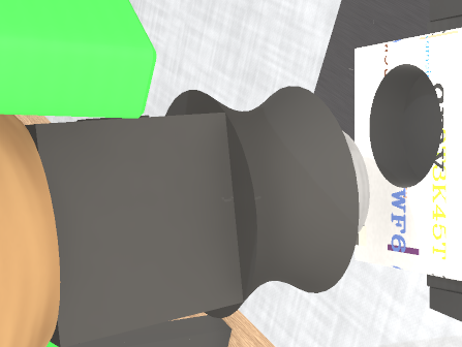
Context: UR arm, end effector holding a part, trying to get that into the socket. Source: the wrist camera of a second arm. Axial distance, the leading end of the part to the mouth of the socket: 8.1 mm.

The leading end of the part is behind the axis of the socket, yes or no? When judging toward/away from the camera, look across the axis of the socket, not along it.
Yes
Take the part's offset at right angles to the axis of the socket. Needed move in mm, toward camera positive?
7.4 mm
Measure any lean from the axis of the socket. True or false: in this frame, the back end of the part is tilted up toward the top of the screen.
False
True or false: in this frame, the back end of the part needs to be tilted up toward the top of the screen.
True
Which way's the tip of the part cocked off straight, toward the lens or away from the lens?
Away
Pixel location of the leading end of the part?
(336, 184)
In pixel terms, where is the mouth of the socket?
(403, 126)
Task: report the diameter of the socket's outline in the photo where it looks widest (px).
124
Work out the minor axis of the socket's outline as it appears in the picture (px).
72
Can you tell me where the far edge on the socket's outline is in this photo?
(369, 127)
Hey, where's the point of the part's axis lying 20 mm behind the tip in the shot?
(218, 202)
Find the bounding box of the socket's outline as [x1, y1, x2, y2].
[369, 64, 441, 187]
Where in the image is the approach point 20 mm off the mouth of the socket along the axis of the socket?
(289, 122)
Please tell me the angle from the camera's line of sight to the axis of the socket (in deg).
54.7
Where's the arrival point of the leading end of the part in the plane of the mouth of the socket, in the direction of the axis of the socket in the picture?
(378, 183)
